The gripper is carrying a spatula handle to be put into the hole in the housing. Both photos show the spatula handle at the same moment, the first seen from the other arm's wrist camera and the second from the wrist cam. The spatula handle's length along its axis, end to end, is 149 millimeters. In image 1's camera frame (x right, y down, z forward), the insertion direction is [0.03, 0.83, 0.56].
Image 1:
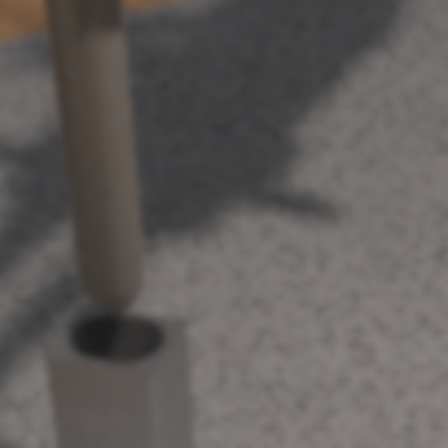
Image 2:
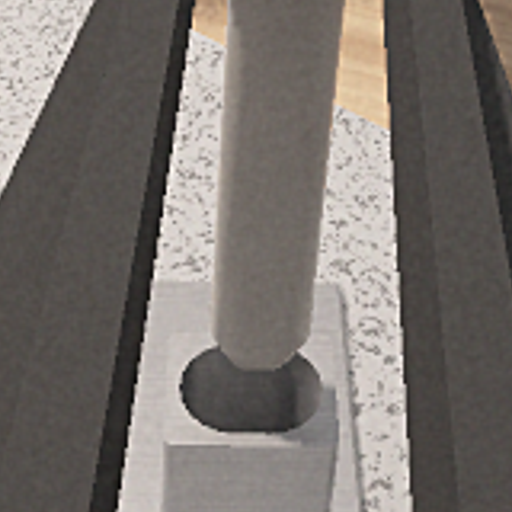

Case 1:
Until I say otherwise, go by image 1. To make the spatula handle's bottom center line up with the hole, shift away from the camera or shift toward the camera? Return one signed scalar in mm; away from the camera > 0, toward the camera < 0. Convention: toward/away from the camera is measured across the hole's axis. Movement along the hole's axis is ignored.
-0.9
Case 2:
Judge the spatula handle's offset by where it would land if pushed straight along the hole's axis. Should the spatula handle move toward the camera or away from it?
toward
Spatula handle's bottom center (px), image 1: [113, 302]
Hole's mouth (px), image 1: [116, 337]
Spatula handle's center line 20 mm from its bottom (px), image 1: [102, 192]
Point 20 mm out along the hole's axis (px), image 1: [105, 231]
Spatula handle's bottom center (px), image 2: [257, 353]
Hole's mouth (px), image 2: [251, 387]
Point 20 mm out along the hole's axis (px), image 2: [262, 252]
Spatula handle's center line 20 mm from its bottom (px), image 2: [269, 212]
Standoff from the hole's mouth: 6.3 mm
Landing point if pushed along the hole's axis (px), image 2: [254, 393]
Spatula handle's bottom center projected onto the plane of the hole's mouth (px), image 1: [116, 334]
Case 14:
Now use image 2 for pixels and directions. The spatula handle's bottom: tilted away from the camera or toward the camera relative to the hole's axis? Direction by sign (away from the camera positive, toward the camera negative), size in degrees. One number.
0
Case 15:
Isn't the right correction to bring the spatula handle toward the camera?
No
